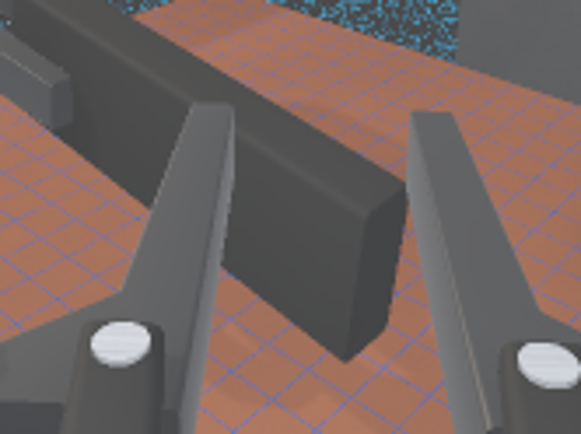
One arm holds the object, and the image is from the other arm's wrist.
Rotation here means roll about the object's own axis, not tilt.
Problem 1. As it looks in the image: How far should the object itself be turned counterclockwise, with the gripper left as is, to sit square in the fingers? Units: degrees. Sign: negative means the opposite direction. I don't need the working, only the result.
0
